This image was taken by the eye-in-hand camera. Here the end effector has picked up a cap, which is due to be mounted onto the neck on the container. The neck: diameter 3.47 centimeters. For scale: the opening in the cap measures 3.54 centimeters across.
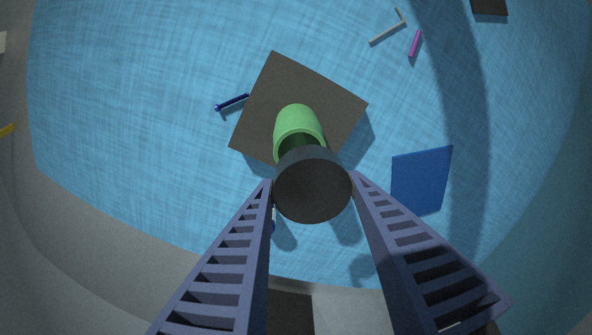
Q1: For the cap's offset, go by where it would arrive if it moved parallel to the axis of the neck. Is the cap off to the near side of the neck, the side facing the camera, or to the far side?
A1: far
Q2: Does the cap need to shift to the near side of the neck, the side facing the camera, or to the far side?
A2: near
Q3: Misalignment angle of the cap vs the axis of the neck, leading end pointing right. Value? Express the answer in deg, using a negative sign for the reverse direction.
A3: -1
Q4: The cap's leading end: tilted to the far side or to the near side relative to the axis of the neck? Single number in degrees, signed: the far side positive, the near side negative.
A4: 0
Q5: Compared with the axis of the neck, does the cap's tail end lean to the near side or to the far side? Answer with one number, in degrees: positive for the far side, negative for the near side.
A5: 0
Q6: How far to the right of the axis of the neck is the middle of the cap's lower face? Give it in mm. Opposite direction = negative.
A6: 3.3
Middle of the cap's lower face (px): [309, 177]
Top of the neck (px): [300, 153]
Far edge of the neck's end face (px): [303, 175]
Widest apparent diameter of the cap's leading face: 71 px
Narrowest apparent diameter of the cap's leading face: 61 px
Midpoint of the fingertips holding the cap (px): [310, 181]
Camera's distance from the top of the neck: 13.7 cm
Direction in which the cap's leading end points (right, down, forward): [-0.05, -0.47, 0.88]
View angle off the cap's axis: 31°
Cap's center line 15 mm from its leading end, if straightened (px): [312, 193]
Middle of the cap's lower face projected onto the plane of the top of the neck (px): [306, 157]
